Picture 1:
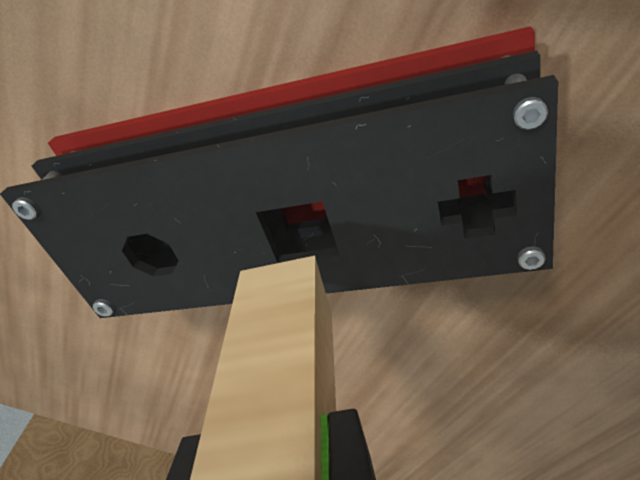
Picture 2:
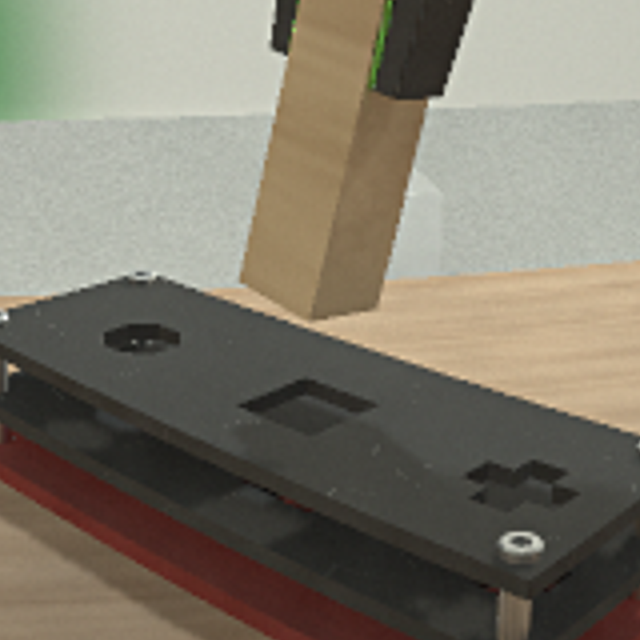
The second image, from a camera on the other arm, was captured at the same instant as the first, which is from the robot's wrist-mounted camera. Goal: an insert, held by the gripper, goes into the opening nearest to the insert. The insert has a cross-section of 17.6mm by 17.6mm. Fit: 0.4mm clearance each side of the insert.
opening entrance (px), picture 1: [298, 234]
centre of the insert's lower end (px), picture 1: [287, 293]
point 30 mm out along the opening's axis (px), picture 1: [278, 318]
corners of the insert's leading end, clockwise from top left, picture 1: [240, 271], [314, 255], [331, 315], [262, 328]
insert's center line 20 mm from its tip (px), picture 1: [282, 353]
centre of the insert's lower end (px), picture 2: [307, 295]
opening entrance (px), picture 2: [307, 405]
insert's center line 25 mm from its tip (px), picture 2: [339, 162]
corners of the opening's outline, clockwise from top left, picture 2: [235, 405], [305, 377], [380, 404], [310, 436]
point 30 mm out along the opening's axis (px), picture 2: [310, 249]
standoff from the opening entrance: 21.7 mm
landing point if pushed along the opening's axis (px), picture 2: [306, 407]
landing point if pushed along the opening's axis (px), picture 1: [300, 236]

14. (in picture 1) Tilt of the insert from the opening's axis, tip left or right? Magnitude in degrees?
left, 5°

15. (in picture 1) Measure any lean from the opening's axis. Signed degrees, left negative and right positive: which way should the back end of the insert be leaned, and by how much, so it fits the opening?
-5°

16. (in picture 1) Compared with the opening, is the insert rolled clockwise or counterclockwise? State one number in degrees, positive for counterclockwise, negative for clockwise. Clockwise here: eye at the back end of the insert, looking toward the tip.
-2

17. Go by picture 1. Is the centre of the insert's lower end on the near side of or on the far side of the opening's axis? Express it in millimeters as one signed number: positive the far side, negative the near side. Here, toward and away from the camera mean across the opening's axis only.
0.6

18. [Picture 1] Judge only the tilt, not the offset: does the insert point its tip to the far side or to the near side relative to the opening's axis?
far side

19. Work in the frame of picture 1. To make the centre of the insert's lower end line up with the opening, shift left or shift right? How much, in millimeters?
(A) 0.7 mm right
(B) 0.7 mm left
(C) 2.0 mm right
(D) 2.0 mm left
B
